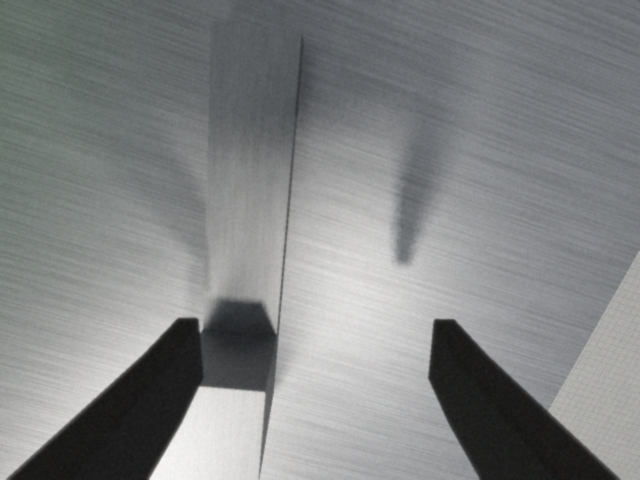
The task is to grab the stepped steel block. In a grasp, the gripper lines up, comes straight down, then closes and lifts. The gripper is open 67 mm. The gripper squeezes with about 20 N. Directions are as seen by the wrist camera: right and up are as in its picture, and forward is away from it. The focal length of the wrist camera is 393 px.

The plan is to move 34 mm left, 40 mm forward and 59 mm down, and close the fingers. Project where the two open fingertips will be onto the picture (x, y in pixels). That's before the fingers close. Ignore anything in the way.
[144, 472] and [315, 472]

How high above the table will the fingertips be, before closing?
26 mm

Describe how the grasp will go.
The fingers miss it, and close on air.
